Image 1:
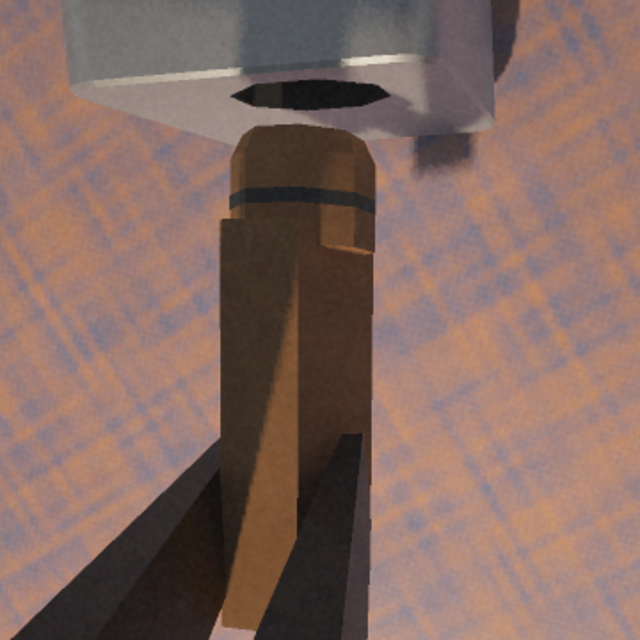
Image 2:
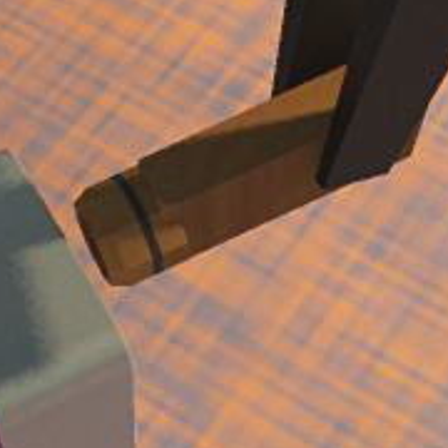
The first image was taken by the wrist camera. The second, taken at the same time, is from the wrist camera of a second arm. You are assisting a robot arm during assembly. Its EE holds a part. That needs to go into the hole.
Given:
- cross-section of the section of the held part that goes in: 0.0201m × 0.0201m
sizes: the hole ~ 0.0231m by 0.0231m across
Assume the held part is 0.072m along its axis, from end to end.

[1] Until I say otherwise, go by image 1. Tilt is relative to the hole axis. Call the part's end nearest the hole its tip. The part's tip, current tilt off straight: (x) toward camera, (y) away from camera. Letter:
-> y
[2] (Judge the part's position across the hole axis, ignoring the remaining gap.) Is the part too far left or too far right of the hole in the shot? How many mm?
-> Left, 1.7 mm
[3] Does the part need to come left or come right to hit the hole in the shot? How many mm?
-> Right, 1.7 mm
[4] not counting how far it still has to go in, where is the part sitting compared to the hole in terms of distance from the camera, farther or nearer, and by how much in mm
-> nearer, 4.7 mm
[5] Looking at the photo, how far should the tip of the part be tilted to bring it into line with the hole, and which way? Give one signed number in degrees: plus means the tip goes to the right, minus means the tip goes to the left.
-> -4°
